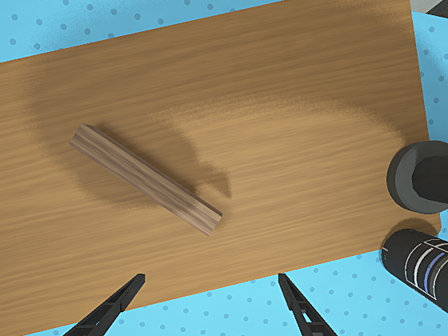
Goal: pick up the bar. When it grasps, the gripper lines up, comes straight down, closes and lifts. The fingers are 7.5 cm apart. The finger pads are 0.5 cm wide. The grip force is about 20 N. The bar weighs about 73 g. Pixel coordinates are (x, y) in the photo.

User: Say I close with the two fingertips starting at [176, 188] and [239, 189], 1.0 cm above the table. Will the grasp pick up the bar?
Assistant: No
